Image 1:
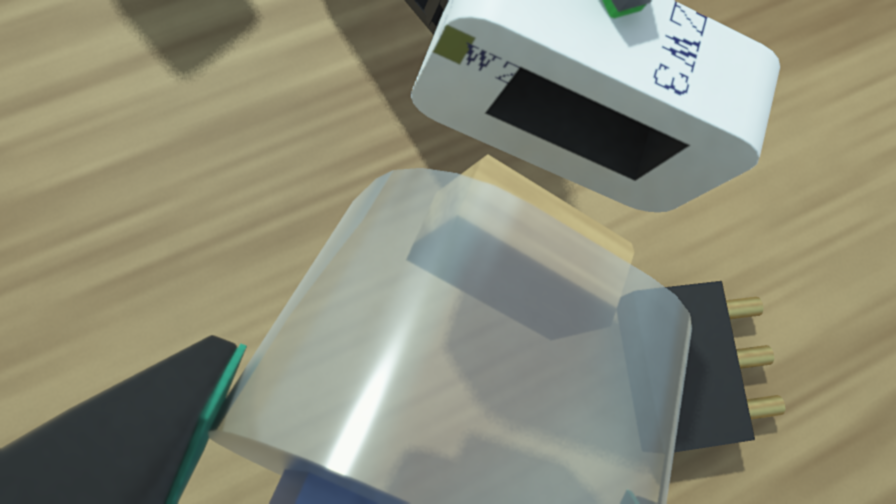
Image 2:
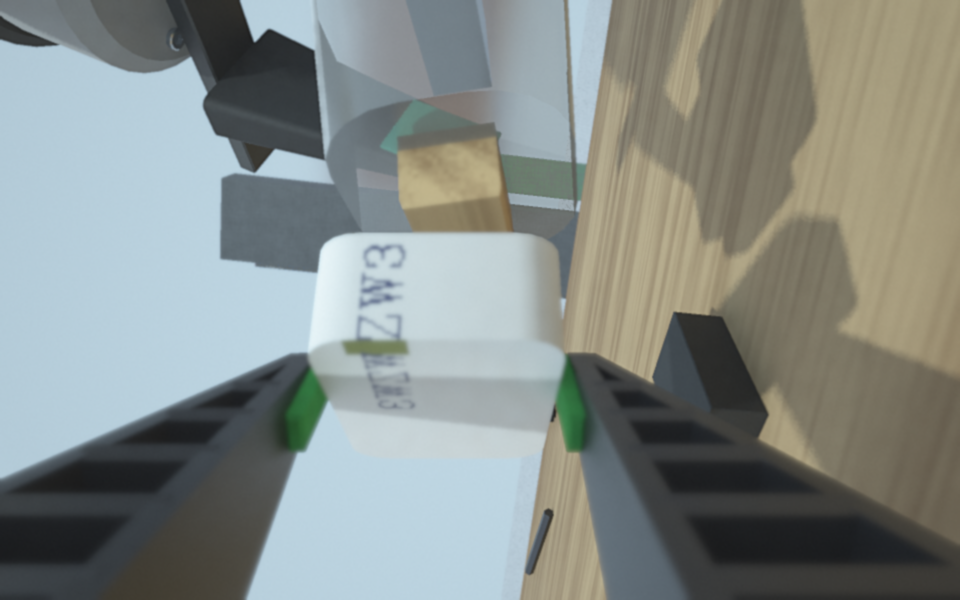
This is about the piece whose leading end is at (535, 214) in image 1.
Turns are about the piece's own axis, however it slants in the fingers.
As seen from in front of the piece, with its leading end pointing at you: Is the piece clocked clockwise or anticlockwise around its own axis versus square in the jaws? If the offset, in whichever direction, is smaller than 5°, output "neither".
Anticlockwise
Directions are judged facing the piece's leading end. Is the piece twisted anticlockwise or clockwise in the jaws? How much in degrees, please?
8° anticlockwise
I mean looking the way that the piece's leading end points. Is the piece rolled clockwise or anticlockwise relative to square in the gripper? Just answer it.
Clockwise
